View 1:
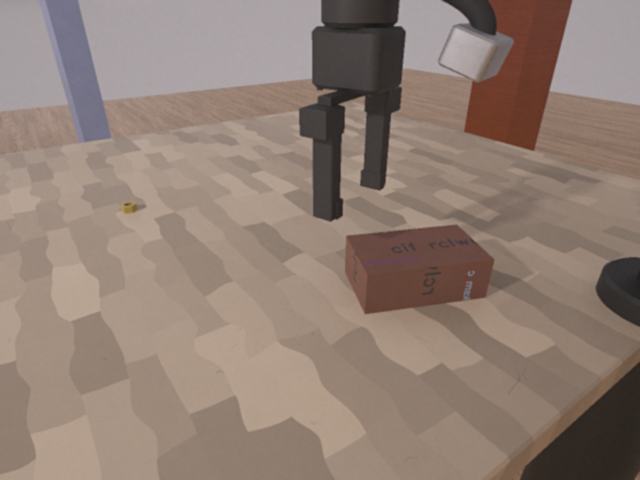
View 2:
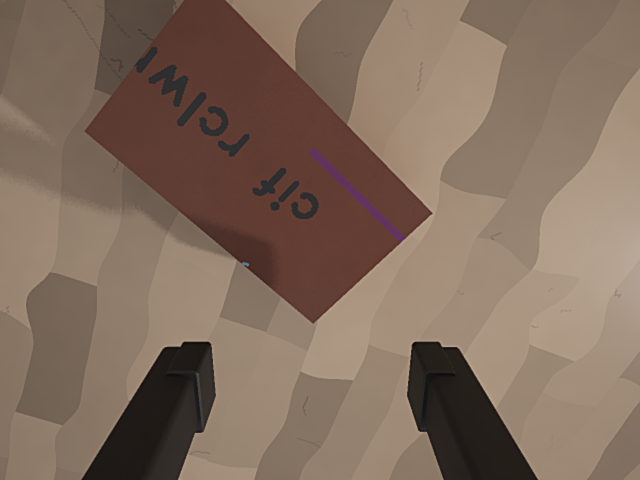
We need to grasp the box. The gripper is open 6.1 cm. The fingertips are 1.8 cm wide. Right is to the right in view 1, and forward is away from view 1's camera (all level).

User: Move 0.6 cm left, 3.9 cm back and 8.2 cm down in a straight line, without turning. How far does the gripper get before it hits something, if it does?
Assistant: About 4.0 cm
